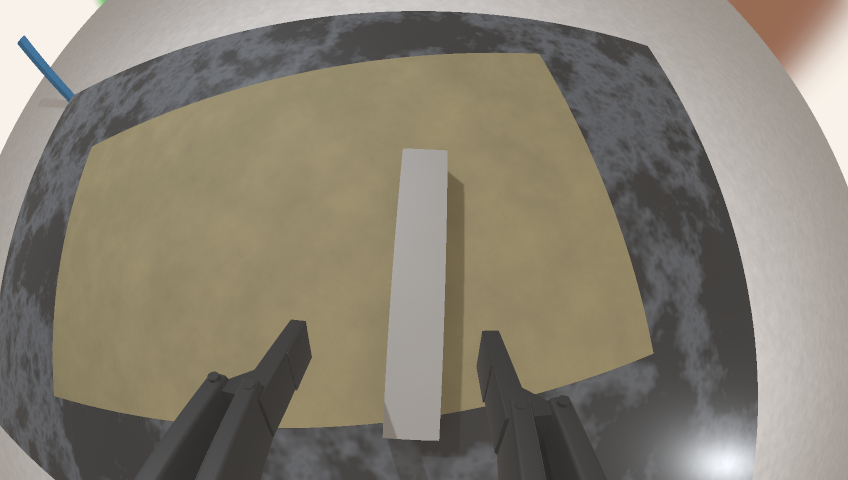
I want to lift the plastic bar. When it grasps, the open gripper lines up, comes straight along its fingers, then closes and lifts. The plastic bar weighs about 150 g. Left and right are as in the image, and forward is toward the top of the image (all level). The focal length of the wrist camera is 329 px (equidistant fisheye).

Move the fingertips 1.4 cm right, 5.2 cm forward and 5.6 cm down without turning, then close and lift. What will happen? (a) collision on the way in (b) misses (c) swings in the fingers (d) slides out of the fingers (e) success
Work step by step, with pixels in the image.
Open fingertips: (362, 265) and (481, 270)
Their height above the table: 1.9 cm
Way in: clear.
The fingers overlap it by 1.7 cm from their tips.
Width at the pads: 3.2 cm
Once gripped, the pads press on it head-on.
Weight: about 150 g
Center of mass: (418, 284)
The pads can hold that.
Answer: e

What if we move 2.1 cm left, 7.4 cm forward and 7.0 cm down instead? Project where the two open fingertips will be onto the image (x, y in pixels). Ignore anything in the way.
(320, 241) and (427, 246)

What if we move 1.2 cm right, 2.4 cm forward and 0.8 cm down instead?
(340, 292) and (498, 299)

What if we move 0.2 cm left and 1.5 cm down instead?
(315, 341) and (470, 350)

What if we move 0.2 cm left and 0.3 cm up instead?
(303, 339) and (475, 349)
